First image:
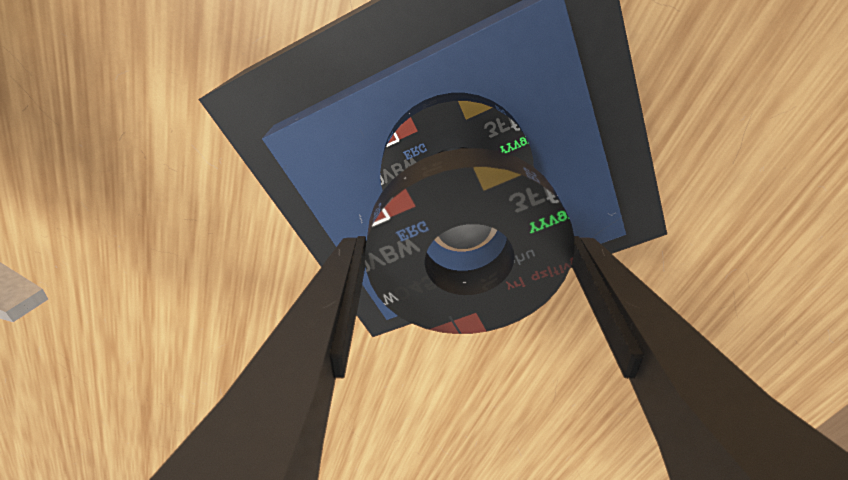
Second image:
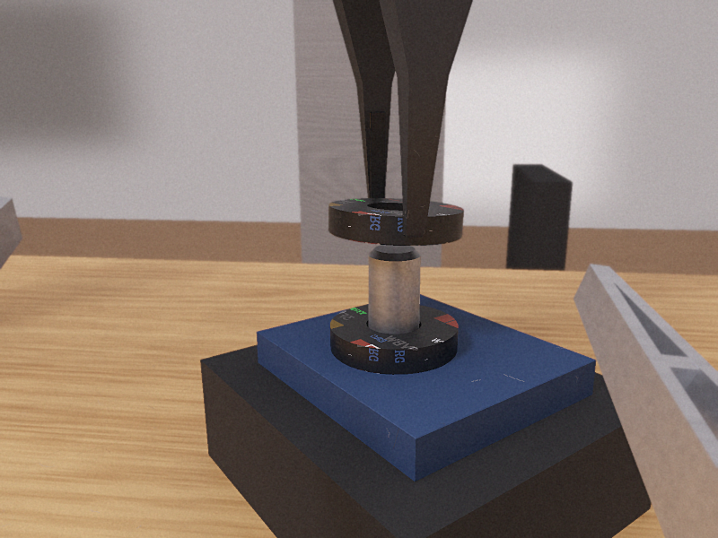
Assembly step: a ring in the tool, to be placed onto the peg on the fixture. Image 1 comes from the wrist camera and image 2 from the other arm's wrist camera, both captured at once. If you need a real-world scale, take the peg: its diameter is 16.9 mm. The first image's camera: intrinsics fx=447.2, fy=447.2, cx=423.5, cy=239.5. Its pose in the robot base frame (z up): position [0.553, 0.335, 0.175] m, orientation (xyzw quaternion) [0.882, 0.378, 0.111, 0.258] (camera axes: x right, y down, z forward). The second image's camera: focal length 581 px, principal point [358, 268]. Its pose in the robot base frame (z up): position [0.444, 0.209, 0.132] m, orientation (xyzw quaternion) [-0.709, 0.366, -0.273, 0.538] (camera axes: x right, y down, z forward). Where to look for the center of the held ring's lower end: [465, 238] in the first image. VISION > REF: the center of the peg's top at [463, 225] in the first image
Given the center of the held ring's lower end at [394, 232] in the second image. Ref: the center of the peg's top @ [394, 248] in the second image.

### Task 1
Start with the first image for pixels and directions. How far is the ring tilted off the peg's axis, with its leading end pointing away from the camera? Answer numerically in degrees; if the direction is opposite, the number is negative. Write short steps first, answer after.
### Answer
If it were straight, the ring would be seen about 33° from end-on
It's seen about 36° from end-on
Its back end leans 36 - 33 = 3° farther from the camera, so its leading end points closer to the camera
Answer: -3
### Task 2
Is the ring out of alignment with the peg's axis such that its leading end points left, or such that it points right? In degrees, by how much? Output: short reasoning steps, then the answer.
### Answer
Leading end at [465, 238]
10 mm back along its center line: [470, 266]
If it were straight, that would be at [469, 265]
The difference has a component of 1.0 px right
At about 5.04 px/mm, that's 1.0 / 5.04 = 0.2 mm
Its back end leans asin(0.2 / 10) = 1° that way, so its leading end points left
Answer: 1° left
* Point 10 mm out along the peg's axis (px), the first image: [467, 250]
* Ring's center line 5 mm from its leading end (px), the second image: [395, 216]
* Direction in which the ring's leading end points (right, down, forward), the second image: [-0.03, 0.97, 0.24]
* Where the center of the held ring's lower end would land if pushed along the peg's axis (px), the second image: [394, 248]
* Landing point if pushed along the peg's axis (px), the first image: [463, 225]
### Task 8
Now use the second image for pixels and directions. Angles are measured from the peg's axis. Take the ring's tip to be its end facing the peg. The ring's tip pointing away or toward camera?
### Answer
toward
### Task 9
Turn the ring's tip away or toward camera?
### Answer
away
